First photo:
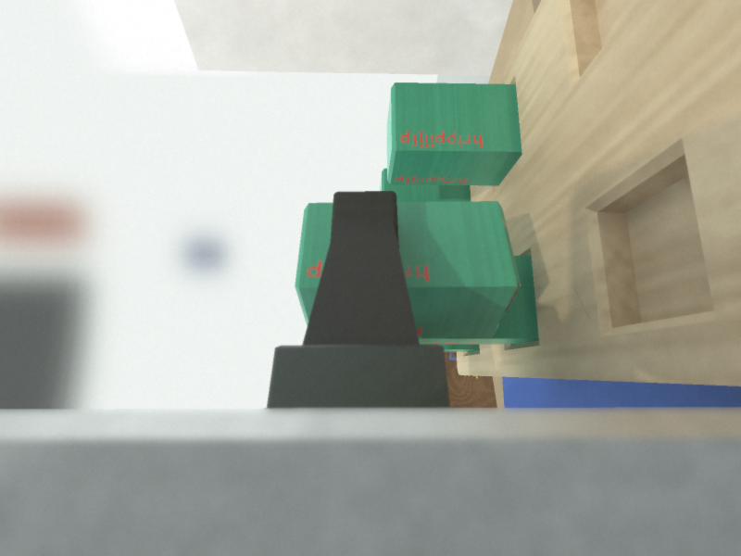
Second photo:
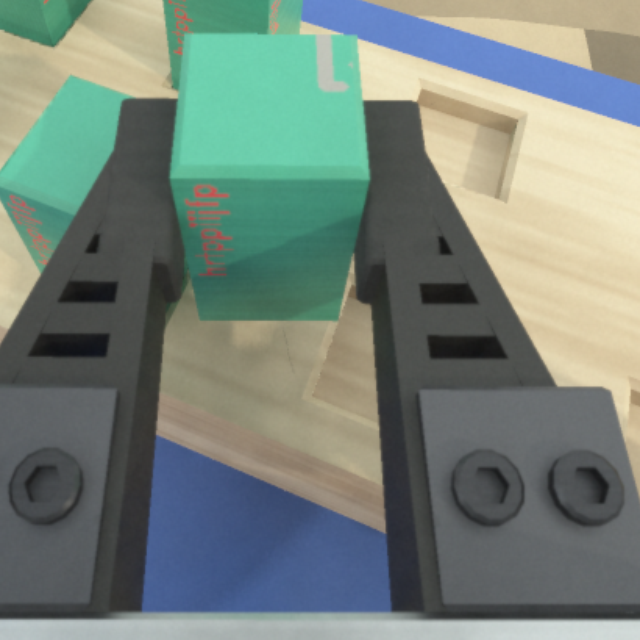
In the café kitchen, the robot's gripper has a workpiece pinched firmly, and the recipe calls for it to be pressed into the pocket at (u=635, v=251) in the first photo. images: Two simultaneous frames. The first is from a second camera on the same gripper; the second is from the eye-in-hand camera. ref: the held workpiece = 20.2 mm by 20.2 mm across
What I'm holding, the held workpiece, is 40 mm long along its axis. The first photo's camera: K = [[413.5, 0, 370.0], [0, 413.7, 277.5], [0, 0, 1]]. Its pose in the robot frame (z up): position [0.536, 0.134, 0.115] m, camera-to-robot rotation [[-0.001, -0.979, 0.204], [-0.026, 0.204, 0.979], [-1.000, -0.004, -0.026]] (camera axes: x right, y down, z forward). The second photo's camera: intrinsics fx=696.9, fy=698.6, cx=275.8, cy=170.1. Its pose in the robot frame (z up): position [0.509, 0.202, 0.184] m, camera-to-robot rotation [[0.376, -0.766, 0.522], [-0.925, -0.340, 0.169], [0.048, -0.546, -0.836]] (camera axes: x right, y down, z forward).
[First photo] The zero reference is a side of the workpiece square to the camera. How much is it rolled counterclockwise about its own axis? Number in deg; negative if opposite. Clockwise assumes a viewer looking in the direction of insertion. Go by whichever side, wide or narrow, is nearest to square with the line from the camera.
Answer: 35
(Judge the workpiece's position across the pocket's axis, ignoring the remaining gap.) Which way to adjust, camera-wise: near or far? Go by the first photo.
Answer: Near.
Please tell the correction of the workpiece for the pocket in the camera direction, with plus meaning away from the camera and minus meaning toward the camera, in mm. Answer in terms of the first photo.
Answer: -23.3 mm
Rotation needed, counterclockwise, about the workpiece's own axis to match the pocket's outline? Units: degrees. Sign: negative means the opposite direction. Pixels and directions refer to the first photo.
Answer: -21
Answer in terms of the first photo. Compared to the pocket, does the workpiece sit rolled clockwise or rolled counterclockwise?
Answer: Counterclockwise
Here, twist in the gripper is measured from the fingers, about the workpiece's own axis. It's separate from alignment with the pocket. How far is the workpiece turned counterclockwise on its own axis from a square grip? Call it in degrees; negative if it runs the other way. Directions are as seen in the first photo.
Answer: 0
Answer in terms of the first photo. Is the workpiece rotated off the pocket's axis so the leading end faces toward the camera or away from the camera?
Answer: Toward
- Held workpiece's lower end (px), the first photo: (499, 271)
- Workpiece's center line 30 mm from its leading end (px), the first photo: (353, 272)
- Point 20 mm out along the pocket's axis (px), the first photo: (503, 250)
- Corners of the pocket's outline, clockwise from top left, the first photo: (589, 212), (675, 152), (703, 310), (604, 327)
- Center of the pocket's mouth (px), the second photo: (393, 358)
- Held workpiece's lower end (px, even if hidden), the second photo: (269, 261)
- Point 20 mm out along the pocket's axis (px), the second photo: (420, 312)
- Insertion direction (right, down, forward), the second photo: [-0.05, 0.55, 0.84]
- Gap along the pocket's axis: 12.7 mm
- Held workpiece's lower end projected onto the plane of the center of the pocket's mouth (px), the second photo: (266, 293)
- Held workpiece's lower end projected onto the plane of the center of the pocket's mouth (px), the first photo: (560, 271)
